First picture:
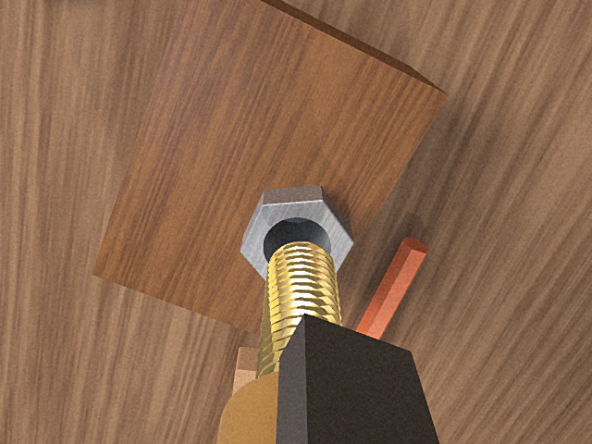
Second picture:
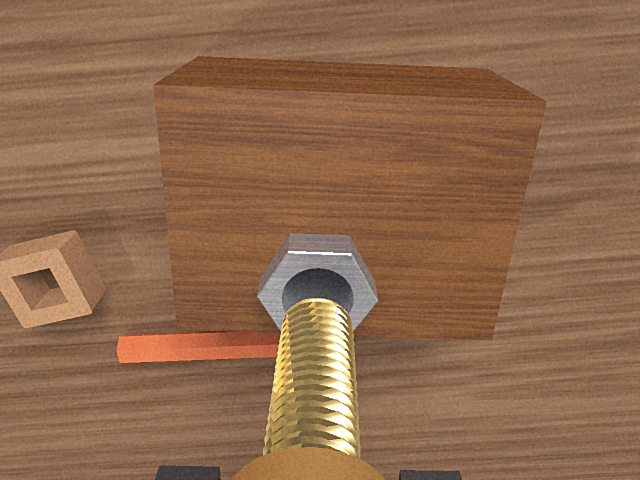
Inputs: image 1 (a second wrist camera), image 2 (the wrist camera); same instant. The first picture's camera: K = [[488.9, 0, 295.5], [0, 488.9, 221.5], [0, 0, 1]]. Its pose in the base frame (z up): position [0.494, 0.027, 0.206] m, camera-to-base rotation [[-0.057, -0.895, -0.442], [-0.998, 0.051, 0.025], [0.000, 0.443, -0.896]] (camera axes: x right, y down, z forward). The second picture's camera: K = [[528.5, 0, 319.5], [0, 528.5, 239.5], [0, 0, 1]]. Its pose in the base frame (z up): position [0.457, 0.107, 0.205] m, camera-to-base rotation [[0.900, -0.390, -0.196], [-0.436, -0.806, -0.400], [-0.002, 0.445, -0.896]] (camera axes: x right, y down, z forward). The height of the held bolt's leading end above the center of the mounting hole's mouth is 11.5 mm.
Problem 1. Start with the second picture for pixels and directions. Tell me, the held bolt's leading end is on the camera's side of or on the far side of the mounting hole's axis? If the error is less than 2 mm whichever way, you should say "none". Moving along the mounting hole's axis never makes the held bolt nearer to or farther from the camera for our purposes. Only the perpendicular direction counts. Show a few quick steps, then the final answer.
The second picture: tip at (317, 326), mounting hole at (317, 299)
The first picture: tip at (301, 269), mounting hole at (297, 248)
Let g be the gap along the axis, d the offset away from the second picture's camera, and s the offset to the right in the second picture
s ≈ 0.0 mm
In the second picture it looks 7.3 mm out along the axis: 0.54 g + 0.84 d = 7.3
In the first picture it looks 1.2 mm across the axis (right is positive): 0.92 d + 0.4 s = 1.2
Solving: g = 11.5 mm, d = 1.3 mm
Answer: none

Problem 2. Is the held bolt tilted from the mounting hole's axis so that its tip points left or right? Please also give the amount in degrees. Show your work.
Tip at (317, 326)
30 mm back along its center line: (314, 404)
If it were straight, that would be at (316, 404)
The difference has a component of 2.4 px left
At about 4.43 px/mm, that's 2.4 / 4.43 = 0.5 mm
Its back end leans asin(0.5 / 30) = 1° that way, so its tip points right
Answer: 1° right

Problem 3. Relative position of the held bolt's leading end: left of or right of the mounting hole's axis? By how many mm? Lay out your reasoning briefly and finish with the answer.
Tip at (317, 326), mounting hole at (317, 299)
Gap along the axis ≈ 11.5 mm
Pushed straight in, it lands at (317, 303)
Its miss has a component of 0.1 px left
Scale that way ≈ 3.38 px/mm
Offset = 0.1 / 3.38 = 0.0 mm
Answer: 0.0 mm
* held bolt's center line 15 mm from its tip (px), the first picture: (301, 300)
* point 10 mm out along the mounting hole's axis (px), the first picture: (297, 264)
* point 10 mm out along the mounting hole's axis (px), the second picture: (317, 319)
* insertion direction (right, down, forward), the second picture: [0.00, -0.44, 0.90]
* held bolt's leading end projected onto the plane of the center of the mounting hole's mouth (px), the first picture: (300, 249)
